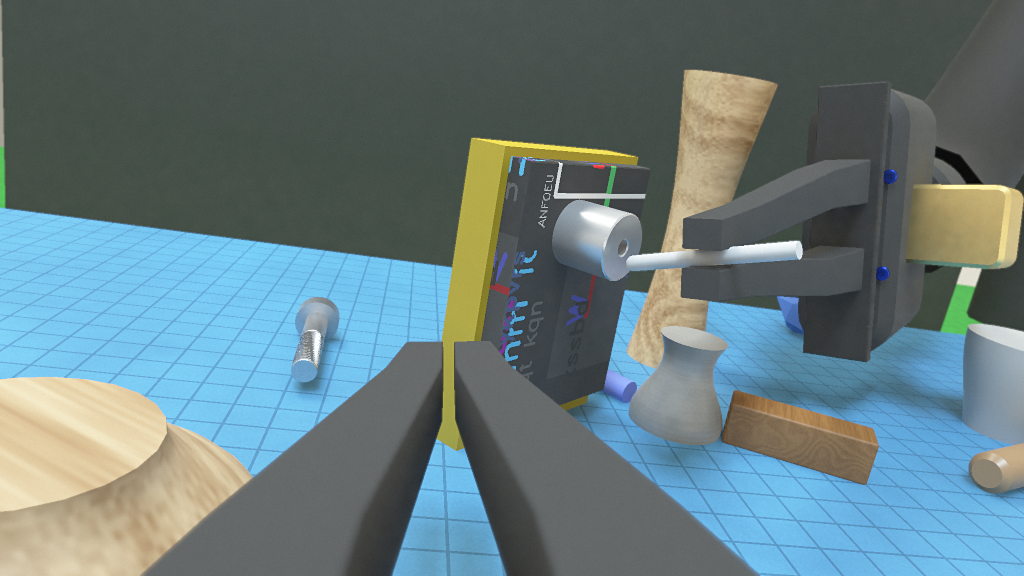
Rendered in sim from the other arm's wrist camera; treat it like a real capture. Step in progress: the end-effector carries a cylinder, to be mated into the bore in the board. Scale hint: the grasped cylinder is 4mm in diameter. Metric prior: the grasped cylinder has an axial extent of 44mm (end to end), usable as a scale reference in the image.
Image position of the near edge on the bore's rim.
(619, 246)

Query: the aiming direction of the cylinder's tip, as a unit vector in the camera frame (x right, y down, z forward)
[-0.74, 0.05, 0.67]

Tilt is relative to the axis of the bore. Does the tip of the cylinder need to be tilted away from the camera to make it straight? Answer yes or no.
no

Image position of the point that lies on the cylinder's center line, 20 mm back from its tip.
(698, 258)

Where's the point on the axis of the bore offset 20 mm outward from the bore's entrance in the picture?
(691, 269)

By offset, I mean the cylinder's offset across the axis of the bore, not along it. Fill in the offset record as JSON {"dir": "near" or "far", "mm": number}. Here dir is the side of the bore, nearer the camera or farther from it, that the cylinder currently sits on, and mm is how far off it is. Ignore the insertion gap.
{"dir": "near", "mm": 0.9}

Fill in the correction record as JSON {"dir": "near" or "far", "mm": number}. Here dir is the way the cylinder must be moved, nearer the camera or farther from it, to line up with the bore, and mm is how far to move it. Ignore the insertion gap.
{"dir": "far", "mm": 0.9}

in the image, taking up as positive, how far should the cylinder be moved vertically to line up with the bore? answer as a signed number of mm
+3.6 mm

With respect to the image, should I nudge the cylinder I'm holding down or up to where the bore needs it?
up

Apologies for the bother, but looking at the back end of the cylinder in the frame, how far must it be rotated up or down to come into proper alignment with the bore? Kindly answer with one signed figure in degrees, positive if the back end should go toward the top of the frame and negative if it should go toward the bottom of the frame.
-19°

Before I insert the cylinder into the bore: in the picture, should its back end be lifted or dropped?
Dropped

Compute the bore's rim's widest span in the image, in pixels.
17

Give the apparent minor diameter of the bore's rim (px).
8

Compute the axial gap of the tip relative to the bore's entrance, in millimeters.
3.1

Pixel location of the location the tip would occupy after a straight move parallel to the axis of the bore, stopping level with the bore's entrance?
(617, 260)

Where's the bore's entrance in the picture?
(623, 248)
